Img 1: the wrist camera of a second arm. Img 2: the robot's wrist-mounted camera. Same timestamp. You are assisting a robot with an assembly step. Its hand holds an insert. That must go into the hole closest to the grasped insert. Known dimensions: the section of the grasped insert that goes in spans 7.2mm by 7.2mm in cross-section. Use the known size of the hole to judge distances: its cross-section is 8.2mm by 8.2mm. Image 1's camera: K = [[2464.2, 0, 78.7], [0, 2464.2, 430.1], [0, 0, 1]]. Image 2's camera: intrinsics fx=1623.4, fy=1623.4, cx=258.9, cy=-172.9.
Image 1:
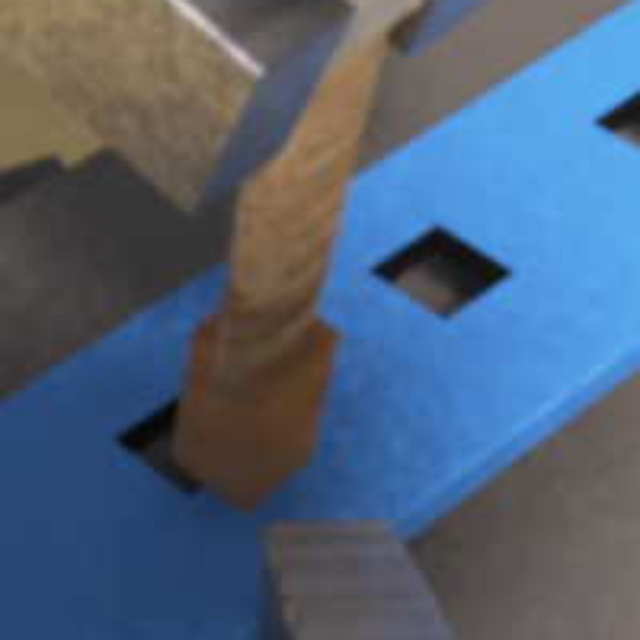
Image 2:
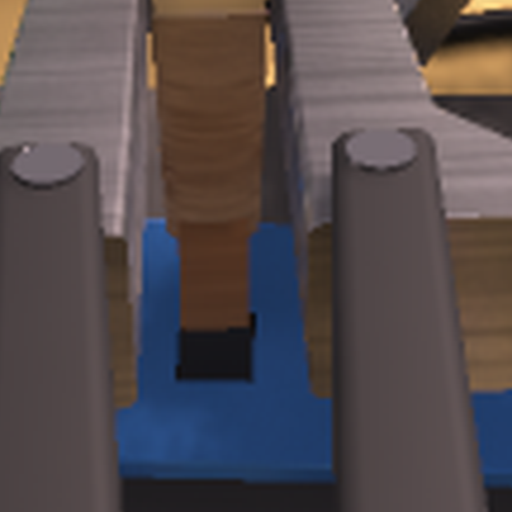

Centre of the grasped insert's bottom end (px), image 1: (239, 461)
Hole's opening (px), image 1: (191, 440)
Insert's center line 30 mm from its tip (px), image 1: (299, 171)
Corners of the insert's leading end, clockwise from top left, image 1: (169, 459), (235, 406), (309, 462), (244, 518)
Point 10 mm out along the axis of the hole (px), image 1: (191, 340)
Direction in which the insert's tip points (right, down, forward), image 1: [-0.07, 0.61, 0.79]
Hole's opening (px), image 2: (216, 346)
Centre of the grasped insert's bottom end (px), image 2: (214, 303)
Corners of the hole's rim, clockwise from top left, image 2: (180, 311), (255, 313), (253, 382), (175, 381)
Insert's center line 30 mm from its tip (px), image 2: (210, 97)
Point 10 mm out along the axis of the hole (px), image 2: (213, 295)
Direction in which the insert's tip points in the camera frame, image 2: [0.00, 0.84, 0.55]
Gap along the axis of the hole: 0.9 mm
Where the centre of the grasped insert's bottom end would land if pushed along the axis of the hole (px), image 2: (214, 307)
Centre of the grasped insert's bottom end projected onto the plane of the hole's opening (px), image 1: (239, 470)
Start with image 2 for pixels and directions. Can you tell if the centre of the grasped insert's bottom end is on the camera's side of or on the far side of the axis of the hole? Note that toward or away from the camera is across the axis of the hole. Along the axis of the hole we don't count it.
Far side
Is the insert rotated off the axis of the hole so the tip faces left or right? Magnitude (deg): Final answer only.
Left, 1°
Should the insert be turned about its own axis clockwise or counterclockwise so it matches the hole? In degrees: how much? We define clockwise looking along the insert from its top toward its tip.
Clockwise, 5°
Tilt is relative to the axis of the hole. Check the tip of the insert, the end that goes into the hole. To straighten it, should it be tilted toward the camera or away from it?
Away from it
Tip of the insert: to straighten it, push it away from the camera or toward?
Away
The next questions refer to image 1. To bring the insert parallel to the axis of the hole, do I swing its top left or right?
Left
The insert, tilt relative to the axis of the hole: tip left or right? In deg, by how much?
Left, 6°
